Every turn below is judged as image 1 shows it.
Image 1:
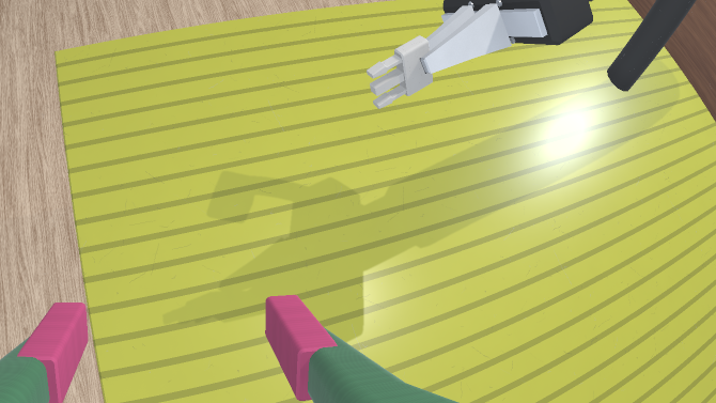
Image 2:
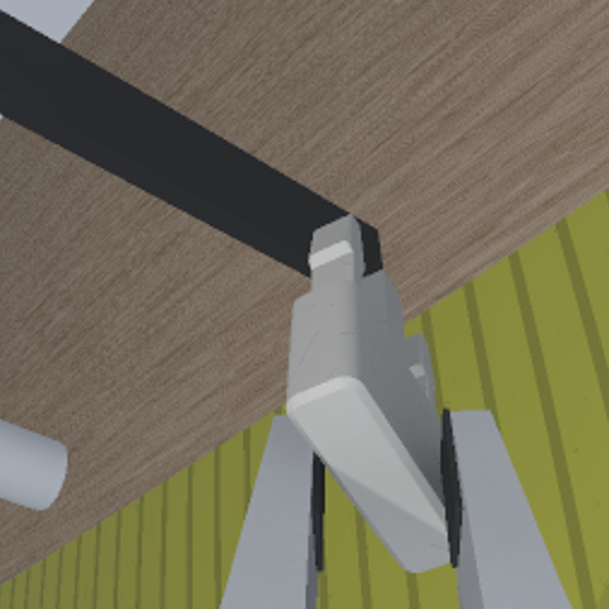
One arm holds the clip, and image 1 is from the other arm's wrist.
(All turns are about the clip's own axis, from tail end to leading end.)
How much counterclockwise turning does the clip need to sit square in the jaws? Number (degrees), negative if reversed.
26
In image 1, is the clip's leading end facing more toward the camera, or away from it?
Toward
